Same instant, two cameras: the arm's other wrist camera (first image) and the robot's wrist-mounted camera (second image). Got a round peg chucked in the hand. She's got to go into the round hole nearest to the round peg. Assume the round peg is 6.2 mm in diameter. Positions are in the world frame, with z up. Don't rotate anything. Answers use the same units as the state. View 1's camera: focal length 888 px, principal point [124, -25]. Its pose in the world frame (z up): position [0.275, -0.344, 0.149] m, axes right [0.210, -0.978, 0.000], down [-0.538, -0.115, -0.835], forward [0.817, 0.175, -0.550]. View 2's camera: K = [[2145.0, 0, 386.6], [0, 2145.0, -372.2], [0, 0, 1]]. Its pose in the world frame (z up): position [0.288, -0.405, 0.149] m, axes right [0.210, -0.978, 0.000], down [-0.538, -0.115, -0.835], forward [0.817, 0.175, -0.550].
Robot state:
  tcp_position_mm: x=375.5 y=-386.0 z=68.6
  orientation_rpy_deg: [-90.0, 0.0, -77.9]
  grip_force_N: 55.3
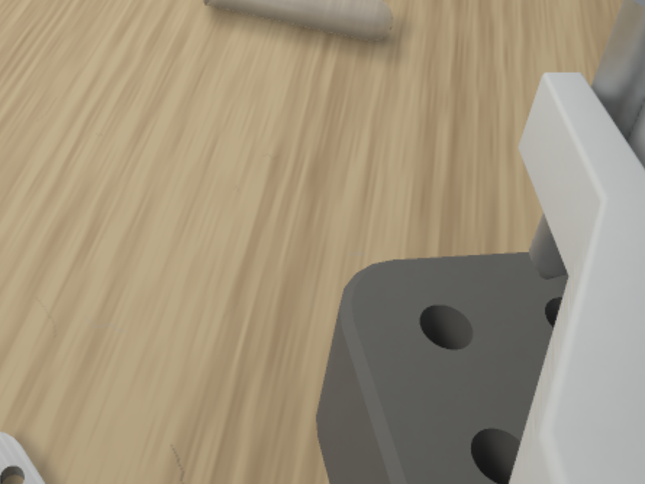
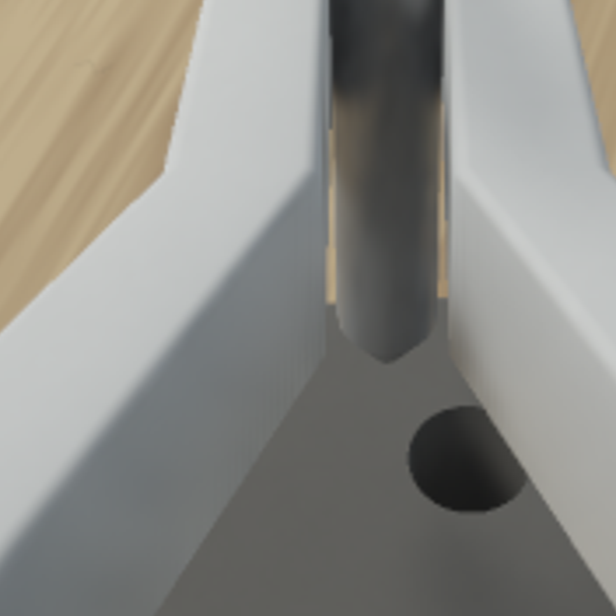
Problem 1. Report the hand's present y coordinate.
-386.0 mm
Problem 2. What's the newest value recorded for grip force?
55.3 N
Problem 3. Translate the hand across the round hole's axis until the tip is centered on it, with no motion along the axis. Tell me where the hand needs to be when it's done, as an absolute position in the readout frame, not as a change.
x=374.3 y=-391.5 z=68.6
